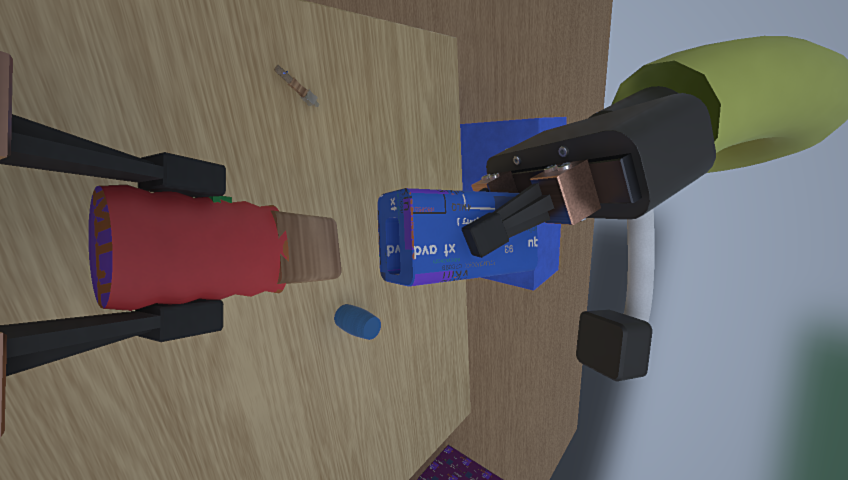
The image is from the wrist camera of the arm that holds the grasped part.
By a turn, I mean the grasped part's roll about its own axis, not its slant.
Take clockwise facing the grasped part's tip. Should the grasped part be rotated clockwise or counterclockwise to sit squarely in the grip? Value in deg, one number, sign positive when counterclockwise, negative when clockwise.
9
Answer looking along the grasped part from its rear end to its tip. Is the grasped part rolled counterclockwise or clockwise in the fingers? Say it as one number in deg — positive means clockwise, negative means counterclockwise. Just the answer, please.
-9
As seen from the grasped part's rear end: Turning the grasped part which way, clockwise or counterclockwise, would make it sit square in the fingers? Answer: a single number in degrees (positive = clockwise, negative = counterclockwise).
9
